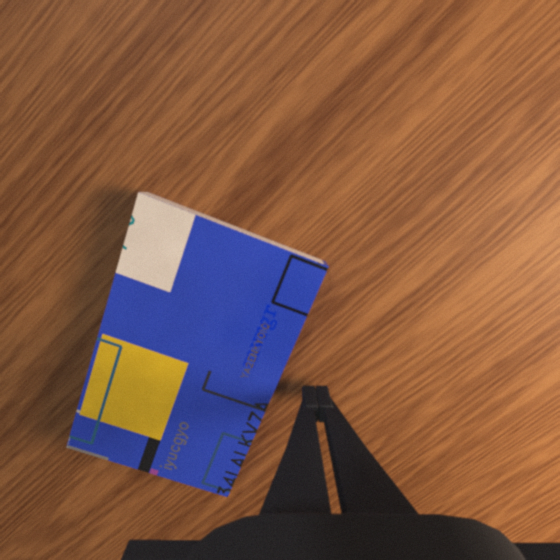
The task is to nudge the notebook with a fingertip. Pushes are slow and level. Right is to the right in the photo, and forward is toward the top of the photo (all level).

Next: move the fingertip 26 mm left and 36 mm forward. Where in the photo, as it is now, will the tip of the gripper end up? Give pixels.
(261, 326)

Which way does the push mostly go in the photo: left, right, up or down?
up

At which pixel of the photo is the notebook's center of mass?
(191, 357)

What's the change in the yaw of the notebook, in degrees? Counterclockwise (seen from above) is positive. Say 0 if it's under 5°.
18
